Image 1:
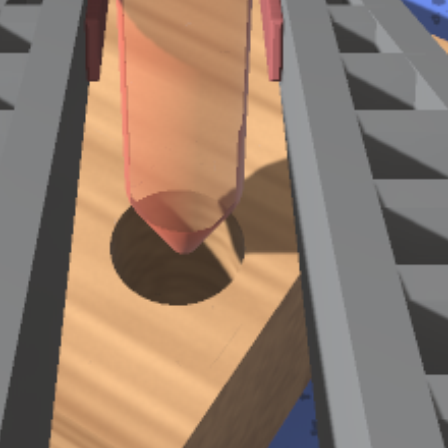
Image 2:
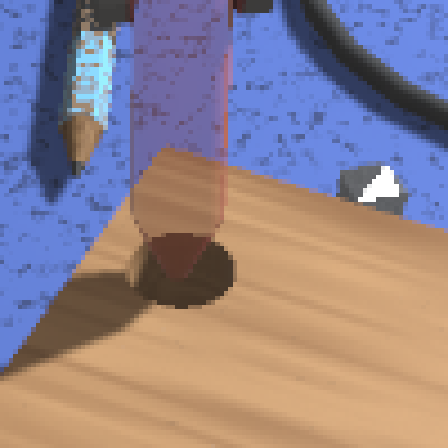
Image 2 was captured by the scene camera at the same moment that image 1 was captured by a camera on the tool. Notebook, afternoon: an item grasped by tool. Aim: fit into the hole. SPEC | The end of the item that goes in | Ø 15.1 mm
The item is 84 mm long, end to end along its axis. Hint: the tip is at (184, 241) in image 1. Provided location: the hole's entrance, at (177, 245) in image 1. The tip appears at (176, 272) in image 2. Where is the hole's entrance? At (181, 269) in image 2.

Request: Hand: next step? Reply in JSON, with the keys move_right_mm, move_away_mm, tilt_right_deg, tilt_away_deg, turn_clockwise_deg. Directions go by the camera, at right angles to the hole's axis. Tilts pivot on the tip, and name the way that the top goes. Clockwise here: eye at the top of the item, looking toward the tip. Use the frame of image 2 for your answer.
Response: {"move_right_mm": 0.8, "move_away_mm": 0.7, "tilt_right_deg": 0, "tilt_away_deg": 0, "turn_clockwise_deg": 0}
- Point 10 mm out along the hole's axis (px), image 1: (177, 202)
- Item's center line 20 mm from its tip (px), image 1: (184, 151)
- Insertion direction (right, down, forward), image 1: [0.00, 0.71, 0.71]
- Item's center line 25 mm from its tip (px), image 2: (178, 156)
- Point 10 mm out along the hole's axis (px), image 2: (182, 224)
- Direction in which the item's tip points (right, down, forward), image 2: [-0.02, 0.76, 0.65]
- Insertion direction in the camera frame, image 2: [-0.02, 0.76, 0.65]
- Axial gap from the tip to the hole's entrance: 0.2 mm
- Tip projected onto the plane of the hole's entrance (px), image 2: (176, 272)
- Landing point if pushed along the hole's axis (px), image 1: (184, 242)
